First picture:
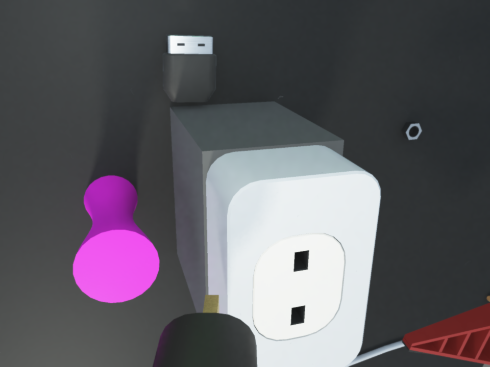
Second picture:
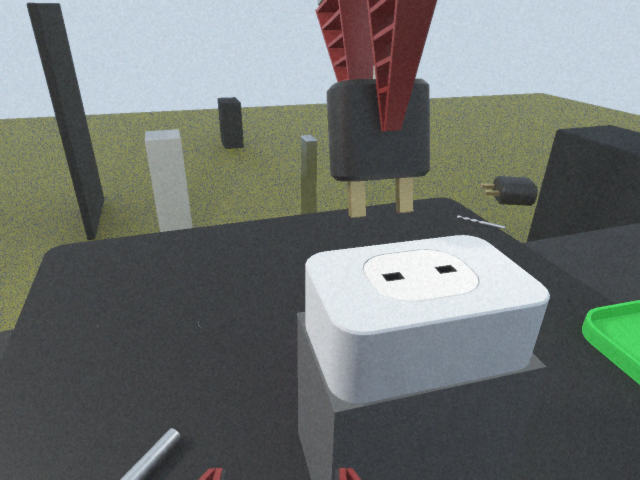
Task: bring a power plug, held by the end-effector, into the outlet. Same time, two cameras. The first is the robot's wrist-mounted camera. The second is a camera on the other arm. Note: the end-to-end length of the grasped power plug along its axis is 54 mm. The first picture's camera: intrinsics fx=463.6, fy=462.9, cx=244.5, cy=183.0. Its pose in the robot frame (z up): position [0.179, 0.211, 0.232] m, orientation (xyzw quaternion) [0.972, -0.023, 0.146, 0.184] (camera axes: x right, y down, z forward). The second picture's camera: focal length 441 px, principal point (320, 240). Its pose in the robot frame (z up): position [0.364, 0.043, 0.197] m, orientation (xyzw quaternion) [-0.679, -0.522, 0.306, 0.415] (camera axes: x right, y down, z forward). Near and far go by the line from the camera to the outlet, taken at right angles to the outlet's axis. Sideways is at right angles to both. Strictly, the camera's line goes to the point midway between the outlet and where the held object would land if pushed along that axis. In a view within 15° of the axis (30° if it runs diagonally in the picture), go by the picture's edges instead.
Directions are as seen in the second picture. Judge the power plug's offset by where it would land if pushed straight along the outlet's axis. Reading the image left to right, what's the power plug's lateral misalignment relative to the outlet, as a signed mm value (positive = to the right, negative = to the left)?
-17.9 mm
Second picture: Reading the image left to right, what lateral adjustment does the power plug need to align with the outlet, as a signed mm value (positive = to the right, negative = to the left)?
+17.9 mm
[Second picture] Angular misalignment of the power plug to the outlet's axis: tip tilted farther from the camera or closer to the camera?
Closer
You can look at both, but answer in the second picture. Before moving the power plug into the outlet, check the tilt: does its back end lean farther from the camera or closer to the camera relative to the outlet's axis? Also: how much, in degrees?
Farther, 15°
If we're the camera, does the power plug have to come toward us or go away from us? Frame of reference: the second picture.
toward us
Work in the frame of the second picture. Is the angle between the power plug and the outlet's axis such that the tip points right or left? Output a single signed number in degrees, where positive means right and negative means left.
7
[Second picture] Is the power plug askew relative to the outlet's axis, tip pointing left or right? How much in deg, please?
Right, 7°
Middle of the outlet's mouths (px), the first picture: (299, 288)
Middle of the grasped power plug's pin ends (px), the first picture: (213, 332)
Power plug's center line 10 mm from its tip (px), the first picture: (211, 355)
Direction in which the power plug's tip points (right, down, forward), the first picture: [0.00, -0.36, 0.93]
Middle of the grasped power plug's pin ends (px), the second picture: (381, 214)
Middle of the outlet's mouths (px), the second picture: (419, 272)
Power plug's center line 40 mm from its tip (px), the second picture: (378, 118)
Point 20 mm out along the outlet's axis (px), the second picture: (426, 225)
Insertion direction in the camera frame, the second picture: [-0.02, 0.88, 0.47]
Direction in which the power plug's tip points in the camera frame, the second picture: [0.06, 0.98, 0.20]
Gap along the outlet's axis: 10.1 mm
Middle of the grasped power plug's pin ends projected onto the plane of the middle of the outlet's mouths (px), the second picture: (379, 235)
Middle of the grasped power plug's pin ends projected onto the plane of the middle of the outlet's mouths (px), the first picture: (206, 313)
